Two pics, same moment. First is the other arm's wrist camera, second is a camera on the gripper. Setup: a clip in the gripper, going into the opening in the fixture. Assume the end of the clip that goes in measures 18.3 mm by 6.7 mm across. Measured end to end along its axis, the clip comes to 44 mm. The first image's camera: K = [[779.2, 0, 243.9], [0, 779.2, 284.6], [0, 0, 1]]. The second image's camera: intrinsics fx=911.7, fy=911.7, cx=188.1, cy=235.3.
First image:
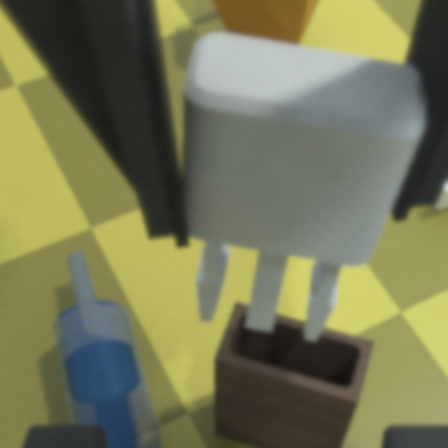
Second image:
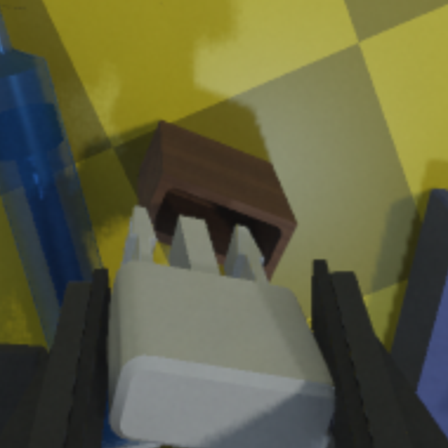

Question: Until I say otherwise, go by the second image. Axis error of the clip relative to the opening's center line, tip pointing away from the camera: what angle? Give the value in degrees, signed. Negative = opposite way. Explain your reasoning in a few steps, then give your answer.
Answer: If it were straight, the clip would be seen about 22° from end-on
It's seen about 24° from end-on
Its back end leans 24 - 22 = 2° farther from the camera, so its tip points closer to the camera
Answer: -2
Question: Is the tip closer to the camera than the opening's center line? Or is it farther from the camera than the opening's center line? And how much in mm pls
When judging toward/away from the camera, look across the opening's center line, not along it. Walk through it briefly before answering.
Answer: The second image: tip at x=185, y=238, opening at x=217, y=229
The first image: tip at x=261, y=310, opening at x=294, y=350
Let g be the gap along the axis, d the offset away from the second image's camera, and s the offset to the right in the second image
s ≈ -4.8 mm
In the second image it looks 0.4 mm out along the axis: 0.38 g + 0.93 d + 0.04 s = 0.4
In the first image it looks 4.6 mm out along the axis: 0.46 g - 0.81 d + 0.37 s = 4.6
Solving: g = 8.7 mm, d = -2.9 mm
Answer: 2.9 mm closer
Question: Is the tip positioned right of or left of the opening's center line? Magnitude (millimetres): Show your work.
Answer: Tip at x=185, y=238, opening at x=217, y=229
Gap along the axis ≈ 8.8 mm
Pushed straight in, it lands at x=183, y=216
Its miss has a component of 32.0 px left
Scale that way ≈ 6.63 px/mm
Offset = 32.0 / 6.63 = 4.8 mm
Answer: 4.8 mm left
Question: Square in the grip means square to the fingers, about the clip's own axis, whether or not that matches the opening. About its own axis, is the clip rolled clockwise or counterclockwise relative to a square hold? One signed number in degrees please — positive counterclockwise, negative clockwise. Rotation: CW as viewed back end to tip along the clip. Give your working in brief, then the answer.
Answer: Across its tip, its midline runs from x=128, y=227 to x=241, y=248
Square in the fingers, that would run from x=127, y=243 to x=243, y=233
So it's rolled about 16° clockwise
Answer: -16
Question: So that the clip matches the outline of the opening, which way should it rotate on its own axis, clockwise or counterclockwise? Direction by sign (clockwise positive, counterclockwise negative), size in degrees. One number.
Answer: 9
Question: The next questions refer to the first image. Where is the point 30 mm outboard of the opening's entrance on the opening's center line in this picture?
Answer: x=316, y=231
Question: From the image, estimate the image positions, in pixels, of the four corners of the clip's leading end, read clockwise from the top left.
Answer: x=207, y=280, x=321, y=299, x=316, y=341, x=199, y=320
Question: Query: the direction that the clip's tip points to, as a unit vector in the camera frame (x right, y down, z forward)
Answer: [-0.08, 0.51, 0.85]
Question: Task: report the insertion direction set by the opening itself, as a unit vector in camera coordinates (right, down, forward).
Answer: [-0.03, 0.53, 0.85]
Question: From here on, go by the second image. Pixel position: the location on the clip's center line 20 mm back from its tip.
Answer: x=201, y=303
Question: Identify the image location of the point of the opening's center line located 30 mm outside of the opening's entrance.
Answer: x=236, y=320
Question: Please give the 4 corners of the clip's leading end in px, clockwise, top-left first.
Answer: x=134, y=205, x=247, y=227, x=235, y=269, x=123, y=249
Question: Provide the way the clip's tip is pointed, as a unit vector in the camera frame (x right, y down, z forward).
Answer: [-0.10, -0.39, 0.91]
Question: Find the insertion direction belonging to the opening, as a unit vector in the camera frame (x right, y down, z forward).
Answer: [-0.04, -0.38, 0.93]
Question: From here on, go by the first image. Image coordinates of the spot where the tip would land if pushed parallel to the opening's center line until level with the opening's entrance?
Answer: x=258, y=339
